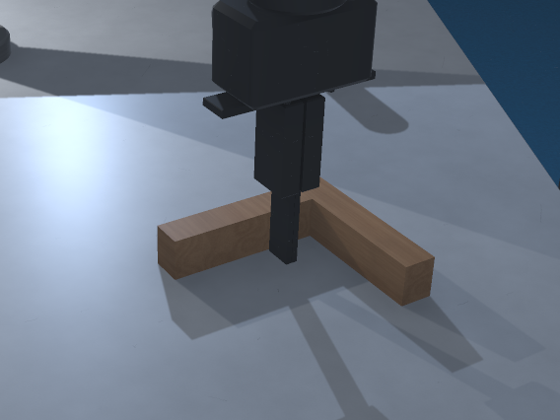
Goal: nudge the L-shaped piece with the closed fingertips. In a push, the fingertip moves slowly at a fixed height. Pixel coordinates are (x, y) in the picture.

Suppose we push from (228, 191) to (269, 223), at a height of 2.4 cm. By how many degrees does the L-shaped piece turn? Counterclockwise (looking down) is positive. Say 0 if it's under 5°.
11
